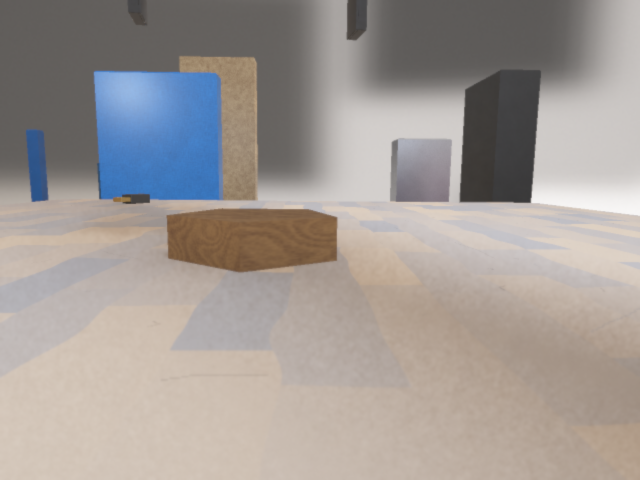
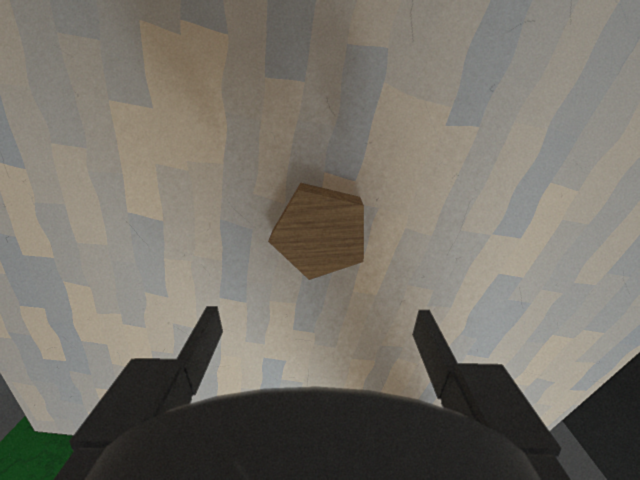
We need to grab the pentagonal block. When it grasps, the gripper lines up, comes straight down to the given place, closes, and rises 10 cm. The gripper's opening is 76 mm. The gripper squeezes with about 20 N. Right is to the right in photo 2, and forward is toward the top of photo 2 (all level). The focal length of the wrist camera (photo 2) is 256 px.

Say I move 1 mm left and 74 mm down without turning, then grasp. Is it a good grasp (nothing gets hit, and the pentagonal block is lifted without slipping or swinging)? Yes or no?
Yes
